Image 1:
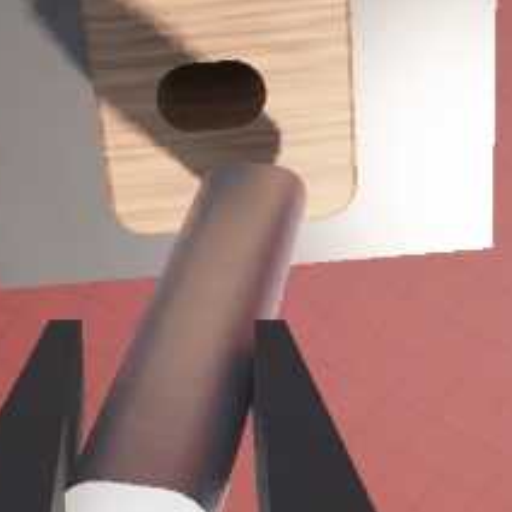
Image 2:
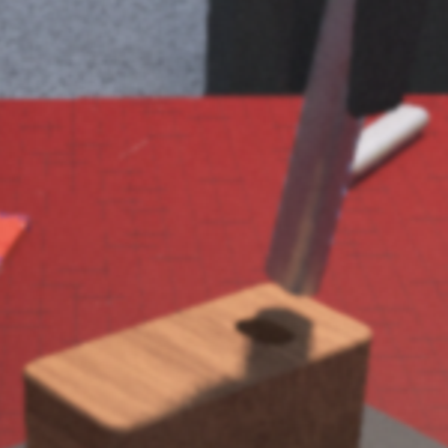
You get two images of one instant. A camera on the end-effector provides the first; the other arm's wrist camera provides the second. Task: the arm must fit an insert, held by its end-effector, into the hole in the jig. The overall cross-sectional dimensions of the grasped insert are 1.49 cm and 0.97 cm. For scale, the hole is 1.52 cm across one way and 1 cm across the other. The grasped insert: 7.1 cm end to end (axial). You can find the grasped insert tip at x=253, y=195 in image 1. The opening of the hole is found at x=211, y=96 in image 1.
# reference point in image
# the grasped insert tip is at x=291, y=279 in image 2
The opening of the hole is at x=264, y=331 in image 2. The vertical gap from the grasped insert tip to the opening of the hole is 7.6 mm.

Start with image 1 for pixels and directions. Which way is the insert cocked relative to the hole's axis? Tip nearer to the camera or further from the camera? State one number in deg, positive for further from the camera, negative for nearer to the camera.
-1
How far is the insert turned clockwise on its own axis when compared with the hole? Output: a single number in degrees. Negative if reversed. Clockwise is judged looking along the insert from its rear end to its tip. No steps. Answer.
+6
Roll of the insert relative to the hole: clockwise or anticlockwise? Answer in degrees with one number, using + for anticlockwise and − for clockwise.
-6
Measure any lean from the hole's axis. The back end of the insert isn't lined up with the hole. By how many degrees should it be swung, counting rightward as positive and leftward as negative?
+11°
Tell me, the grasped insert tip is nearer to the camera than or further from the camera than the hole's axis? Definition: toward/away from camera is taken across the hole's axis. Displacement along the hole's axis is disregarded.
Further
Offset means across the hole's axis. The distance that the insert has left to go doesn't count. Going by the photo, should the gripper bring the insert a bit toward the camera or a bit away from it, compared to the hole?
A bit toward the camera, 11.8 mm.
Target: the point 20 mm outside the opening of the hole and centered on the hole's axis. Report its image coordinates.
x=213, y=153
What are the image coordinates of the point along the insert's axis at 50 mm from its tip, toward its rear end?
x=179, y=400
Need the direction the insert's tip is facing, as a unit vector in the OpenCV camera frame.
[0.19, -0.53, 0.83]
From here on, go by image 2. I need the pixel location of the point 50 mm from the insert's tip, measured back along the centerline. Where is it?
x=344, y=69
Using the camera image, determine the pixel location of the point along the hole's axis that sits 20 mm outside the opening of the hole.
x=270, y=246
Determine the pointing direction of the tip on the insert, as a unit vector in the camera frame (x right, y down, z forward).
[-0.13, 0.75, 0.65]
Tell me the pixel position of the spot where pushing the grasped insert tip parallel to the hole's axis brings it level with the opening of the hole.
x=289, y=310
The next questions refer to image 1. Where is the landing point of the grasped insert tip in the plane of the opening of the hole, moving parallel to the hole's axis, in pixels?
x=251, y=173
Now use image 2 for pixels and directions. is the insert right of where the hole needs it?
yes
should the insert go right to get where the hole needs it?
no
